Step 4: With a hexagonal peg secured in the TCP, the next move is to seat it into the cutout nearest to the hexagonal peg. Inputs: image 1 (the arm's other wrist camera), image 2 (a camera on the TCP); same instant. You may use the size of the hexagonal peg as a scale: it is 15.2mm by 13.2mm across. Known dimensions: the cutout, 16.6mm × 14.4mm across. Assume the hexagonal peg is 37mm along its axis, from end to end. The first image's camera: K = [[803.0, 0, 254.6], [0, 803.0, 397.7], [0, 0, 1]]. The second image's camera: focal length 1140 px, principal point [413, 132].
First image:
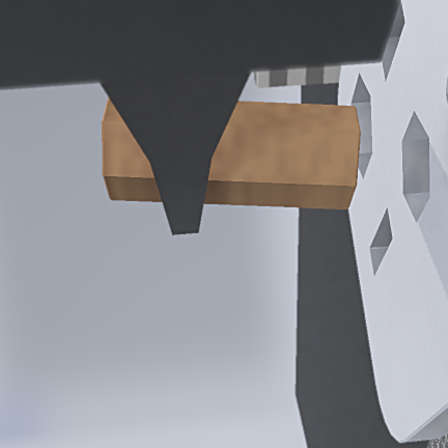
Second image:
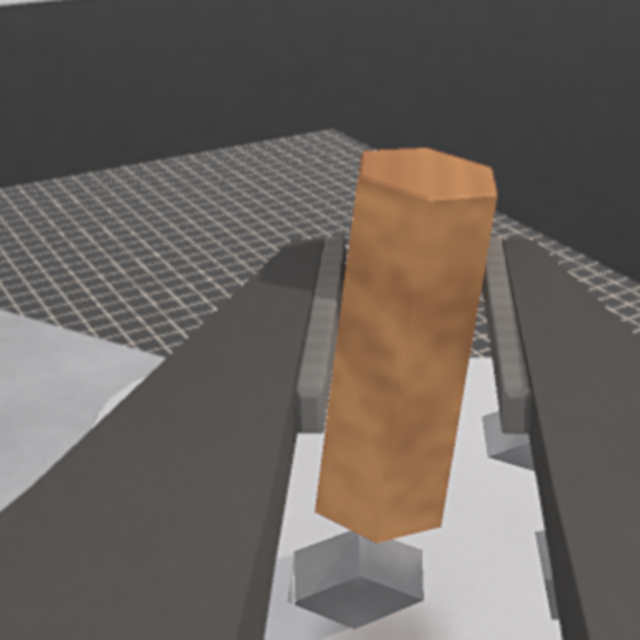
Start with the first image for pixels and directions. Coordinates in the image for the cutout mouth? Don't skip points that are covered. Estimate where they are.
[415, 167]

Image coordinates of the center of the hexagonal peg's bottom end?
[352, 158]

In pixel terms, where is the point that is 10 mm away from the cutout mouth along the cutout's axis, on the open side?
[350, 173]

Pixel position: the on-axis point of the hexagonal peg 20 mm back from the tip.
[221, 153]

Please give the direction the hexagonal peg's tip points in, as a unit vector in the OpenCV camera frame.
[1.00, 0.03, 0.04]

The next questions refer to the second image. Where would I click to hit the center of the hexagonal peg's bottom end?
[378, 500]

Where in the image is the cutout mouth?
[356, 575]

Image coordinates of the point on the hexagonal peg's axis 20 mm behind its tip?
[403, 330]

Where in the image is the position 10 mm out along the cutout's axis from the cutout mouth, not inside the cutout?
[355, 495]

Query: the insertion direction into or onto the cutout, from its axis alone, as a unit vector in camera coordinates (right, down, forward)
[0.00, 0.96, 0.29]

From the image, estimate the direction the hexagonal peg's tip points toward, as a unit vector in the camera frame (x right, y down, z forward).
[-0.14, 0.95, 0.29]

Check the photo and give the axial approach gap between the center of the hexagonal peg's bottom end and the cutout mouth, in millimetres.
9.3

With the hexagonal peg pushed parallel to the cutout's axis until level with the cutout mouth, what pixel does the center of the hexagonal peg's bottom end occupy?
[379, 574]

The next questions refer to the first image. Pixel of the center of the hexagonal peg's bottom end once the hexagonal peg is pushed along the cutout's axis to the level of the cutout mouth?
[412, 153]

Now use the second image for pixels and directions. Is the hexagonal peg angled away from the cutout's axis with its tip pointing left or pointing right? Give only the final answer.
left

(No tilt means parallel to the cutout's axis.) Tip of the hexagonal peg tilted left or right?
Left

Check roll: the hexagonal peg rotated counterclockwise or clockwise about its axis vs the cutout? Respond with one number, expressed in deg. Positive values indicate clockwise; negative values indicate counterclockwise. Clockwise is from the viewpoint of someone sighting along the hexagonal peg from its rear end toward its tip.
1

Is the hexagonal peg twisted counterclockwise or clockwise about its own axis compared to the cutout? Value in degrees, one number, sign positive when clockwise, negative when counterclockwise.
1

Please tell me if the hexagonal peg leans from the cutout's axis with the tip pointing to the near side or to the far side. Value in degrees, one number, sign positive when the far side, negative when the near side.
0
